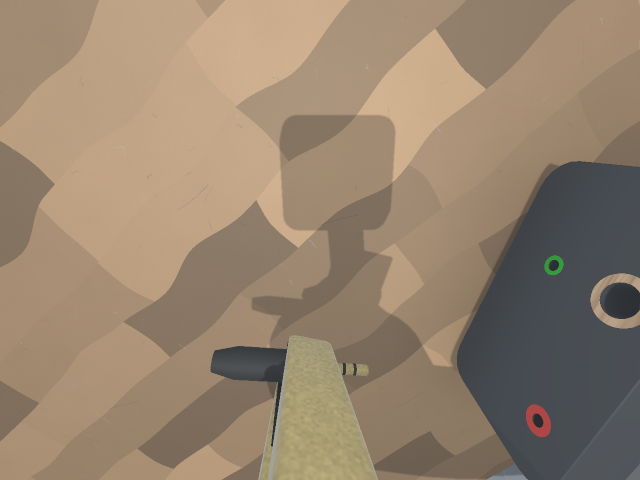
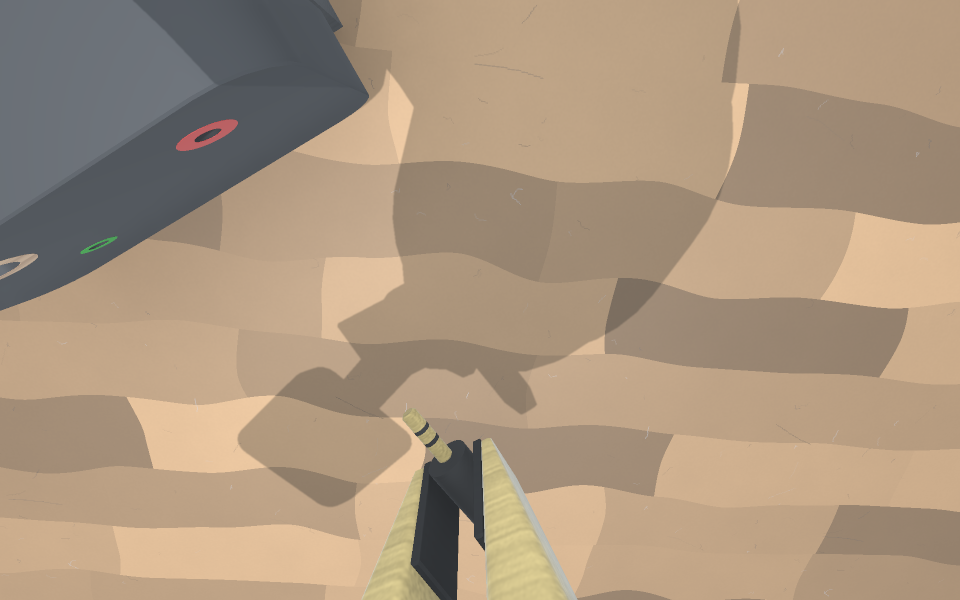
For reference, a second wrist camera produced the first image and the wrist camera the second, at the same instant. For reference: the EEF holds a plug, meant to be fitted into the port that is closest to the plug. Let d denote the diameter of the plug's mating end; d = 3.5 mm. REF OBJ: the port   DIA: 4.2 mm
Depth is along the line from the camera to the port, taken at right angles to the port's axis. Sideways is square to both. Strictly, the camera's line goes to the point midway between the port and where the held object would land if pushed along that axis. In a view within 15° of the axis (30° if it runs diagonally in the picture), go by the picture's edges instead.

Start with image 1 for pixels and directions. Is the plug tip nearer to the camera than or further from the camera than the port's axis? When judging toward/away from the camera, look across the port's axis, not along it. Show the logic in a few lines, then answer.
Image 1: leading end at [367, 370], port at [537, 420]
Image 2: leading end at [407, 412], port at [207, 135]
Let g be the gap along the axis, d the offset away from image 1's camera, and s the offset downward in image 1
s ≈ -5.6 mm
In image 1 it looks 44.4 mm out along the axis: 0.71 g + 0.7 d + 0.02 s = 44.4
In image 2 it looks 0.2 mm across the axis (right is positive): 0.93 d + 0.36 s = 0.2
Solving: g = 60.3 mm, d = 2.4 mm
Answer: further
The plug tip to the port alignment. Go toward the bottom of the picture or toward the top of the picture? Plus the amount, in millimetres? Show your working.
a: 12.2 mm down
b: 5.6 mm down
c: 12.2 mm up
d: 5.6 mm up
Leading end at [367, 370], port at [537, 420]
Gap along the axis ≈ 60.2 mm
Pushed straight in, it lands at [529, 400]
Its miss has a component of 18.6 px toward the top of the picture
Scale that way ≈ 3.32 px/mm
Offset = 18.6 / 3.32 = 5.6 mm
Answer: b
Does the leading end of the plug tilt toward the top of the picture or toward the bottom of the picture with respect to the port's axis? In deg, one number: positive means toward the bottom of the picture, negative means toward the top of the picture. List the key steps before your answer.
Leading end at [367, 370]
30 mm back along its center line: [276, 364]
If it were straight, that would be at [278, 353]
The difference has a component of 11.6 px toward the bottom of the picture
At about 3.42 px/mm, that's 11.6 / 3.42 = 3.4 mm
Its tail end leans asin(3.4 / 30) = 7° that way, so its leading end points toward the top of the picture
Answer: -7
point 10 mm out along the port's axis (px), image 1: [511, 415]
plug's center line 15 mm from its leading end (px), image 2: [449, 460]
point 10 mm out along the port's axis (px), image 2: [250, 194]
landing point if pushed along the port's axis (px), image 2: [214, 143]
